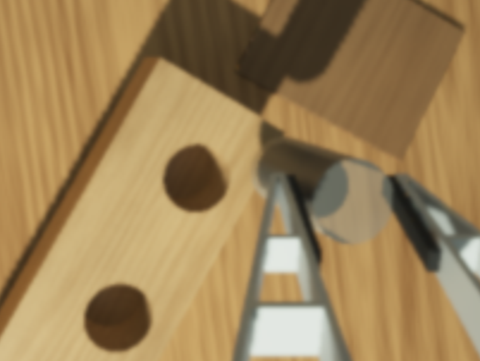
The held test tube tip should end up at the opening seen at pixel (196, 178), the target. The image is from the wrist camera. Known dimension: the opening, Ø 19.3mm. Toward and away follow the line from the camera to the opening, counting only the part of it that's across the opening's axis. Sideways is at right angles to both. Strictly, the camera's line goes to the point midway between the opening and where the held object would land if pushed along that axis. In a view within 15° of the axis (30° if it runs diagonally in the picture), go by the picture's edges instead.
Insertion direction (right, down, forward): [-0.20, -0.05, 0.98]
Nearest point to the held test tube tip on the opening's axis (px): [203, 183]
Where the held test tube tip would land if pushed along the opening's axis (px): [272, 165]
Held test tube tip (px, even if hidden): [282, 169]
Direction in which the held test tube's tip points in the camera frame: [-0.20, -0.05, 0.98]

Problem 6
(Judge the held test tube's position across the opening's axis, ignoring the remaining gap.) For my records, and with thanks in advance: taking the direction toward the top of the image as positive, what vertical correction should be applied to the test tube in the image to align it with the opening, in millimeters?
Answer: -13.7 mm
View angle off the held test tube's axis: 22 degrees
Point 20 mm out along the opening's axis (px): [215, 192]

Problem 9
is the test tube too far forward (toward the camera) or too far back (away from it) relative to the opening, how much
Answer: too far back, 17.5 mm

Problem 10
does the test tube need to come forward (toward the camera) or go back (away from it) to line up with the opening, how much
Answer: forward, 17.5 mm
